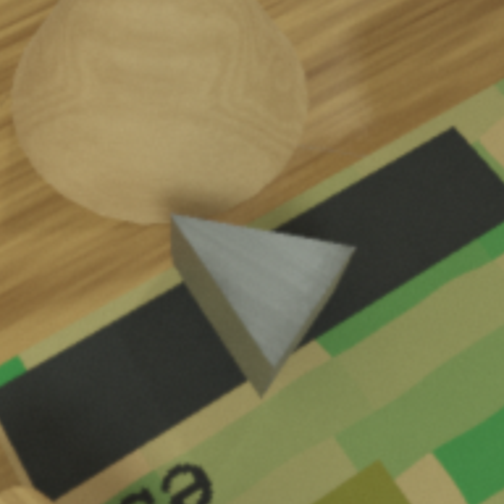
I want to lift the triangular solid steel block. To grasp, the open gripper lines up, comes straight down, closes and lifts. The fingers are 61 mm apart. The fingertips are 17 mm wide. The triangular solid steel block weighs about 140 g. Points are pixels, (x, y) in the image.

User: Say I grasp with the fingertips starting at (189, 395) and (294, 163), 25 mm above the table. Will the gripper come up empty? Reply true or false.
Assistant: false
